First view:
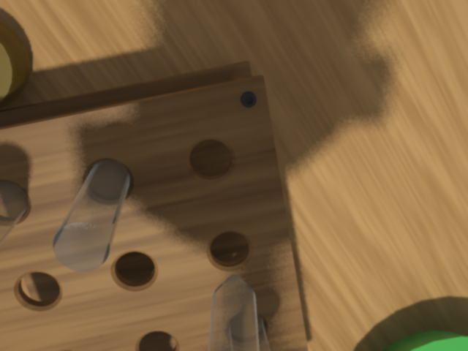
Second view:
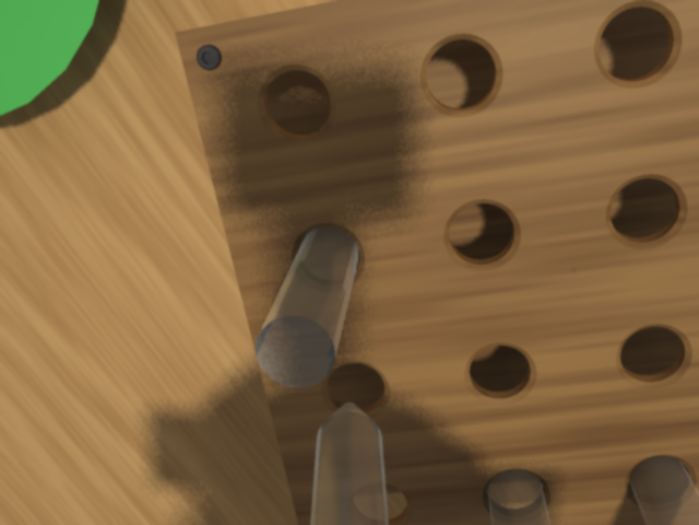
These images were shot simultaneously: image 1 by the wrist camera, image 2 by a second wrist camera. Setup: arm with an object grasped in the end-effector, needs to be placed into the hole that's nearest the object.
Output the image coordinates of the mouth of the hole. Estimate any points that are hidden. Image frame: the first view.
(229, 251)
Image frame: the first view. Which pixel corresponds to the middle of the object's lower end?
(234, 278)
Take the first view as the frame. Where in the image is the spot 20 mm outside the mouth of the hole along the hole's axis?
(235, 284)
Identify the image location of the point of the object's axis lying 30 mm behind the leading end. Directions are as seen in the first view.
(234, 344)
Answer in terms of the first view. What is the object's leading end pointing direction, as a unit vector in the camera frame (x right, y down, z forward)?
[0.00, -0.34, 0.94]
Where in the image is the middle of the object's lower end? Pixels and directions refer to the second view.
(349, 409)
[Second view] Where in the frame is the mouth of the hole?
(355, 391)
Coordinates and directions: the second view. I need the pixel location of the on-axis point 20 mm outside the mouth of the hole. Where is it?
(346, 444)
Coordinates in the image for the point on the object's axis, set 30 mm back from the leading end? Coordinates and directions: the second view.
(349, 506)
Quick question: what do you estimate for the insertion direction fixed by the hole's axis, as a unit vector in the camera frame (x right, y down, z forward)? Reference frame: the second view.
[0.09, -0.35, 0.93]
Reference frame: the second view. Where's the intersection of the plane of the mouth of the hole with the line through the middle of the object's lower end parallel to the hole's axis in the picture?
(354, 379)
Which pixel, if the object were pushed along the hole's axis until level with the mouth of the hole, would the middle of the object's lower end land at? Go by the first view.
(230, 259)
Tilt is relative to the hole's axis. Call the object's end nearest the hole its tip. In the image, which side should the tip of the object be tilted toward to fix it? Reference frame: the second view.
Right
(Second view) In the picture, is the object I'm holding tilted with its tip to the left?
Yes
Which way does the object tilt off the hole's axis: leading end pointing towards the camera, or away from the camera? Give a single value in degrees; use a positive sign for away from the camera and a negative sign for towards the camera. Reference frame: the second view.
1
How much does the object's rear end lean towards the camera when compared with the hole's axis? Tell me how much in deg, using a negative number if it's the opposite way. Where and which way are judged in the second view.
1
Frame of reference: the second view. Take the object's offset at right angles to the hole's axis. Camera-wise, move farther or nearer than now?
Farther
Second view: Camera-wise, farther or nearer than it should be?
Nearer
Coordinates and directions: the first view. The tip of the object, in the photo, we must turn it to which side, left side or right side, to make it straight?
left
